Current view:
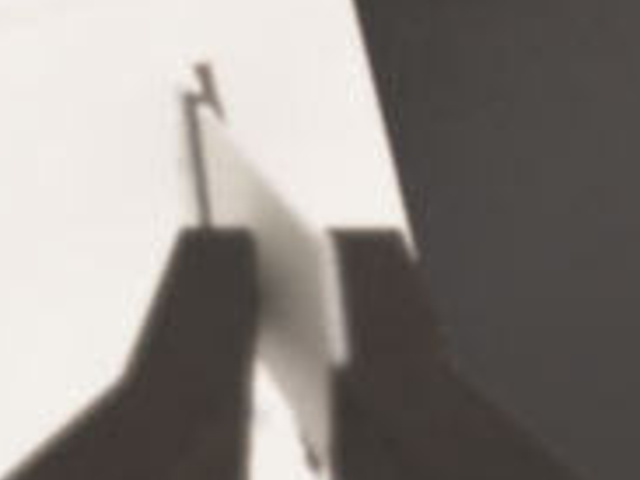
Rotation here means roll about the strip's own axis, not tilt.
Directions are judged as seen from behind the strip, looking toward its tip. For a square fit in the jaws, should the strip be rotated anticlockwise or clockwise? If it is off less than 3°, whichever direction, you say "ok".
Clockwise

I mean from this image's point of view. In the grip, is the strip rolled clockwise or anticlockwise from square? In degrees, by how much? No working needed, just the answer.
7° anticlockwise

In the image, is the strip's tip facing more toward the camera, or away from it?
Away
